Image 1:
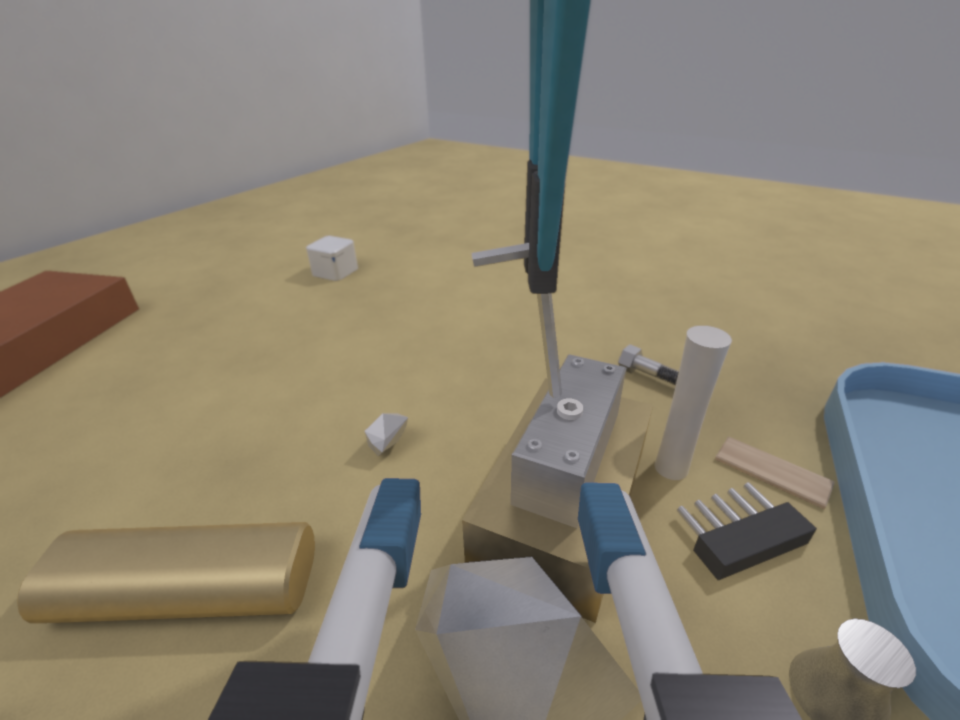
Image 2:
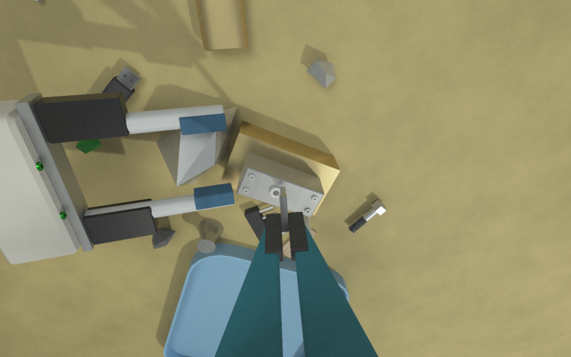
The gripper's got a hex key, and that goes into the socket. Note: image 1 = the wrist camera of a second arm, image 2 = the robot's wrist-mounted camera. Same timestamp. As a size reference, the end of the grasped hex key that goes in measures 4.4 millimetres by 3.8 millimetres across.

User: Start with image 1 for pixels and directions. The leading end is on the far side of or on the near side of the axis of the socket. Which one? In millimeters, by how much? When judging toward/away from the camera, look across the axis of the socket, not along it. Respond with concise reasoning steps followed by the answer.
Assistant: Image 1: leading end at [555, 394], socket at [570, 406]
Image 2: leading end at [282, 188], socket at [276, 193]
Let g be the gap along the axis, d the offset away from image 1's camera, and s the offset to the right in image 1
s ≈ -5.1 mm
In image 1 it looks 3.5 mm out along the axis: 0.77 g + 0.64 d + 0.01 s = 3.5
In image 2 it looks 4.7 mm across the axis (right is positive): 0.98 d - 0.18 s = 4.7
Solving: g = 1.4 mm, d = 3.9 mm
Answer: Far side, 3.9 mm
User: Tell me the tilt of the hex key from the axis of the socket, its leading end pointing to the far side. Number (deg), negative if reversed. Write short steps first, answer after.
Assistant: If it were straight, the hex key would be seen about 52° from end-on
It's seen about 50° from end-on
Its back end leans 52 - 50 = 2° to the near side, so its leading end points to the far side
Answer: 2
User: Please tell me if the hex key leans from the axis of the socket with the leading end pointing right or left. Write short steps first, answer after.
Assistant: Leading end at [555, 394]
30 mm back along its center line: [547, 319]
If it were straight, that would be at [562, 317]
The difference has a component of 15.0 px left
At about 3.3 px/mm, that's 15.0 / 3.3 = 4.5 mm
Its back end leans asin(4.5 / 30) = 9° that way, so its leading end points right
Answer: Right
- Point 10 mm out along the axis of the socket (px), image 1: [572, 382]
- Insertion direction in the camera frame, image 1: [0.02, 0.82, 0.57]
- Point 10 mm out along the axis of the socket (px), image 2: [276, 201]
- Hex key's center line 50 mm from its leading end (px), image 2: [284, 223]
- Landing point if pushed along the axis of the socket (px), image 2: [282, 187]
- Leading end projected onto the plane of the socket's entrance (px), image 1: [555, 397]
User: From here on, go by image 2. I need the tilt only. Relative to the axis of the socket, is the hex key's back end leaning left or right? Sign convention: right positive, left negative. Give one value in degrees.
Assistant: 0
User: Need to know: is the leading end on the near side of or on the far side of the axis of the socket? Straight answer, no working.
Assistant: Near side
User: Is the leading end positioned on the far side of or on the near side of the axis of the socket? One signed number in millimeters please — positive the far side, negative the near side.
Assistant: -4.2
